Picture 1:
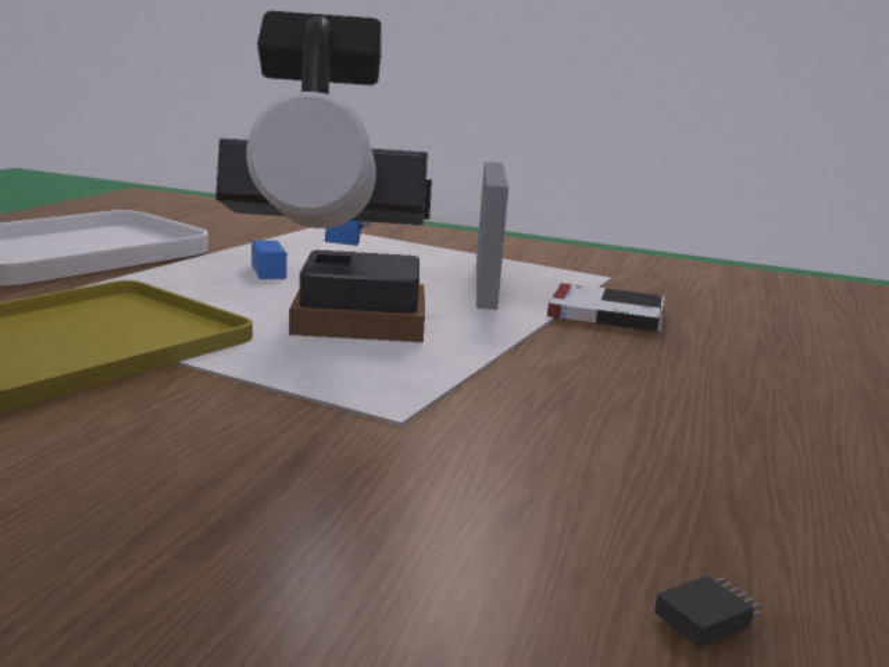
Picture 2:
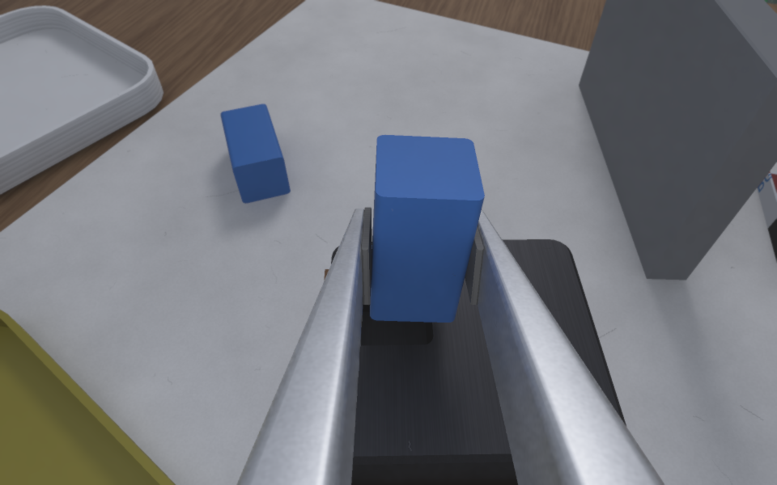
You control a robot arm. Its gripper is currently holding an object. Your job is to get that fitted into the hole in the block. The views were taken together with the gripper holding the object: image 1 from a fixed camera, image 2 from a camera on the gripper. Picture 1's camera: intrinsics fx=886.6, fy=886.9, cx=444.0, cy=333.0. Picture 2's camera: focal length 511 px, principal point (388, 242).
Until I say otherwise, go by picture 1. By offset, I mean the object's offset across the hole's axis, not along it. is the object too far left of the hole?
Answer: no
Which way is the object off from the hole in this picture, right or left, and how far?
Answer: Right, 6 mm
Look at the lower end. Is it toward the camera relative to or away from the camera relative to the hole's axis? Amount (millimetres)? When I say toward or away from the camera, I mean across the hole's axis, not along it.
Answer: toward, 2 mm
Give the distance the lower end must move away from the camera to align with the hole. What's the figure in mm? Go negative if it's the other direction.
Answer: +2
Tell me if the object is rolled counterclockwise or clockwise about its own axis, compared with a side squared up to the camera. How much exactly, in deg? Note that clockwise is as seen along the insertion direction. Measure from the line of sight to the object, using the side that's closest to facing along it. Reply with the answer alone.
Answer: clockwise, 5 degrees
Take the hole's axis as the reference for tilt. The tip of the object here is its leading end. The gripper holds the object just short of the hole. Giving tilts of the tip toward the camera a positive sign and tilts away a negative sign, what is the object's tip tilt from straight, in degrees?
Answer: +5°
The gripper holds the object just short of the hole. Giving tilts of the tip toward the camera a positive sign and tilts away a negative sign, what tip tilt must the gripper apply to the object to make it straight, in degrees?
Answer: -5°
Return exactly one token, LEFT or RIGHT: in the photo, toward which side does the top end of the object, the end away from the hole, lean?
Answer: RIGHT
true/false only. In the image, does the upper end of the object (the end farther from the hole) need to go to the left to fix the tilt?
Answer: true
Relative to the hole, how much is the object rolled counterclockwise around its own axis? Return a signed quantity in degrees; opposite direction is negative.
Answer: -1
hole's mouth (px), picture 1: (333, 259)
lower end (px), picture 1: (342, 242)
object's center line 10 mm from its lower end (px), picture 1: (343, 227)
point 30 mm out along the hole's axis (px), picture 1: (334, 216)
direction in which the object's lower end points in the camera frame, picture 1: [-0.12, 0.97, 0.22]
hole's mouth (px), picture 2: (389, 308)
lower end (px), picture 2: (411, 288)
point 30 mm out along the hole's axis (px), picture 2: (389, 244)
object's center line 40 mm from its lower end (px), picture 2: (426, 173)
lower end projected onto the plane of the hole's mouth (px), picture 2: (409, 313)
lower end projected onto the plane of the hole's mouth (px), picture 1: (341, 260)
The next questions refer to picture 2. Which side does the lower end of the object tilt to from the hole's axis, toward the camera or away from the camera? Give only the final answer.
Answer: toward
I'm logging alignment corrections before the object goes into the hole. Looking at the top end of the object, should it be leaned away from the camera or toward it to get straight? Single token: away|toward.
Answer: toward
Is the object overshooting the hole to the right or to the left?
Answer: right
